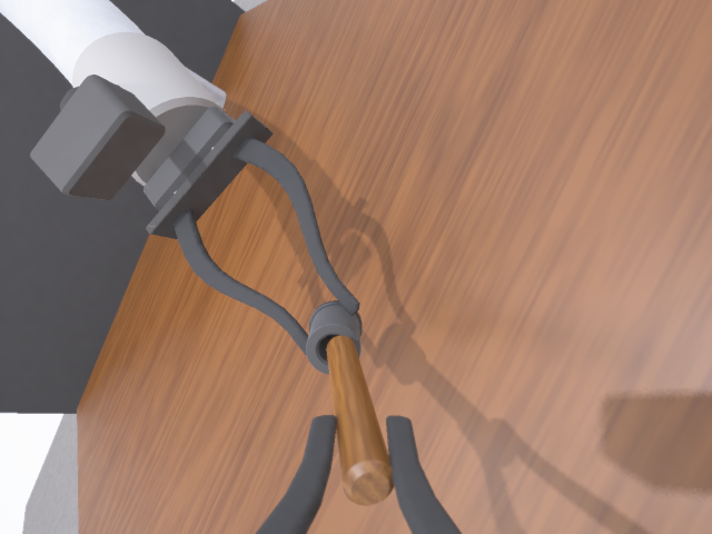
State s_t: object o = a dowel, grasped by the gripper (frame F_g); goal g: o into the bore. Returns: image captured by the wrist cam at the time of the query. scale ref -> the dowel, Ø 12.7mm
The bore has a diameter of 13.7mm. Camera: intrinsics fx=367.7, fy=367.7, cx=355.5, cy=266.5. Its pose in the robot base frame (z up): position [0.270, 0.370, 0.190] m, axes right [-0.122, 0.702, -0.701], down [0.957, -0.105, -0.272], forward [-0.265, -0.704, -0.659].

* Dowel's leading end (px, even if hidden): (340, 347)
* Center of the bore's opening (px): (333, 349)
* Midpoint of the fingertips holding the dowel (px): (361, 420)
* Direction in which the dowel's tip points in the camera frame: [-0.13, -0.20, 0.97]
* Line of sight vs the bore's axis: 25°
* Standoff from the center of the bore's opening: 1.3 mm
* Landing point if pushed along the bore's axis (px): (340, 346)
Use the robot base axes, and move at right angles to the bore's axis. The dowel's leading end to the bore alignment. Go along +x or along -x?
+x
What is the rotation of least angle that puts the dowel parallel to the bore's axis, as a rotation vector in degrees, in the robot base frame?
[6, -2, -2]
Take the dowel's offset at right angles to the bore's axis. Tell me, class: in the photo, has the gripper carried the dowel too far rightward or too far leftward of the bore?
It has carried it too far rightward.
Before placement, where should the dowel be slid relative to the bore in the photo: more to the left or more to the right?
It should be slid more to the left.
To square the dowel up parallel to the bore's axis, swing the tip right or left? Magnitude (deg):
6° right
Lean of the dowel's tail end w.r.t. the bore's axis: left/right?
Right
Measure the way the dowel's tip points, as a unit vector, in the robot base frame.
[-0.44, -0.75, -0.49]
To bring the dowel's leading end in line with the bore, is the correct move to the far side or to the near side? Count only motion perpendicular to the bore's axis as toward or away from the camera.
Far side
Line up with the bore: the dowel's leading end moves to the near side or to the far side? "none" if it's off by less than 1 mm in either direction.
Far side
